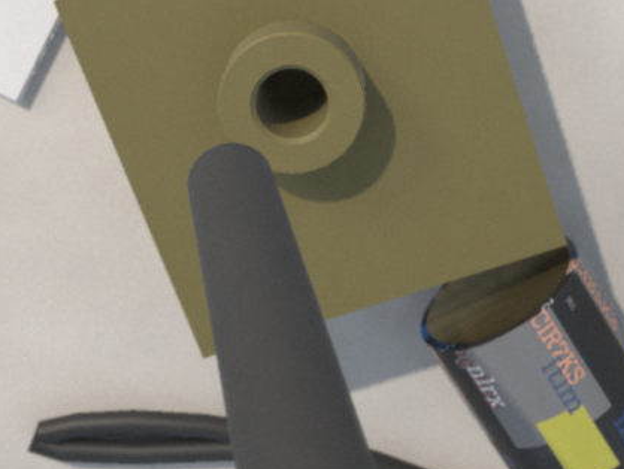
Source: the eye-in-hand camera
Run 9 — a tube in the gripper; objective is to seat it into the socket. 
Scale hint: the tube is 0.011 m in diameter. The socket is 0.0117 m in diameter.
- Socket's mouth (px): (291, 105)
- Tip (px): (230, 182)
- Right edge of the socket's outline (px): (327, 112)
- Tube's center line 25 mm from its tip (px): (254, 276)
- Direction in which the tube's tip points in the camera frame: [-0.19, -0.31, 0.93]
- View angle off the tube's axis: 25°
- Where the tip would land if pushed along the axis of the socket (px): (253, 98)
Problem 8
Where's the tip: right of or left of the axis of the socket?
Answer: Left
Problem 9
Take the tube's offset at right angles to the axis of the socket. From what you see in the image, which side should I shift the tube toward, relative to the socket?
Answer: The right
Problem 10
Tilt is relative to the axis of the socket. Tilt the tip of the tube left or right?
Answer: Right
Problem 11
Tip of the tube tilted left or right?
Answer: Left
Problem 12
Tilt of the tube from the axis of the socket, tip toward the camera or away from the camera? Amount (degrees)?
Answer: 1° toward
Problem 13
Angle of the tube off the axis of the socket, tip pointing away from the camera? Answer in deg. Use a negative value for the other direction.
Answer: -1
